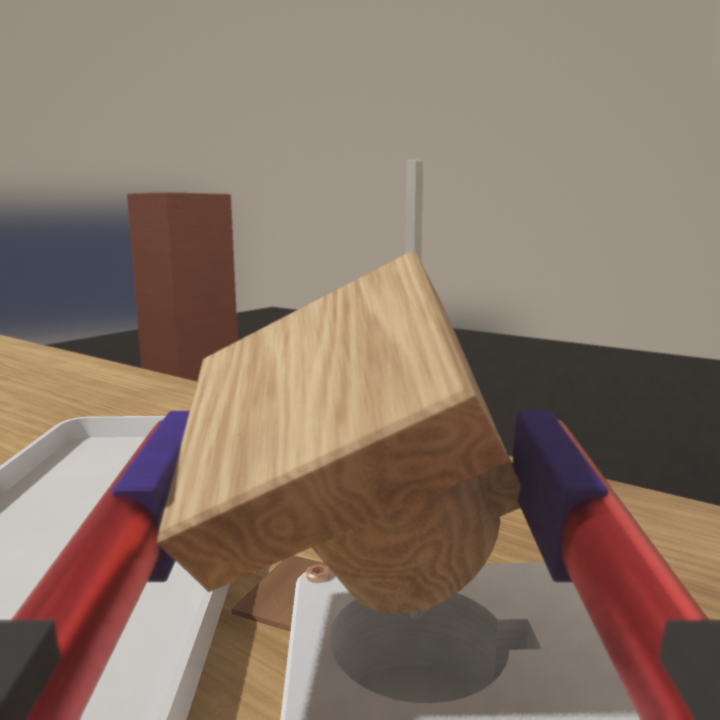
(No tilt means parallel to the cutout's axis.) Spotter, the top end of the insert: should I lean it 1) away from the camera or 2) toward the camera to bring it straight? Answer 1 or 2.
1
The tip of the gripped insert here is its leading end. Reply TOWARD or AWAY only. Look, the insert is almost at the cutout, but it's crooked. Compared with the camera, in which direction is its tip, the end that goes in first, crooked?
AWAY
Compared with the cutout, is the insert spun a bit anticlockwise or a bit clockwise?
clockwise
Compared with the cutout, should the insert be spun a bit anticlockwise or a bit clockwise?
anticlockwise
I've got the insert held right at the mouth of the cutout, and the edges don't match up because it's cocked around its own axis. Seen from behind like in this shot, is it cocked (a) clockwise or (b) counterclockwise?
a
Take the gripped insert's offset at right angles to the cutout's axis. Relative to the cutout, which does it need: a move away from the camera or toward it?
toward
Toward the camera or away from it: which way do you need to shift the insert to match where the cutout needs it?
Toward
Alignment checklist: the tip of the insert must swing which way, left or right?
left
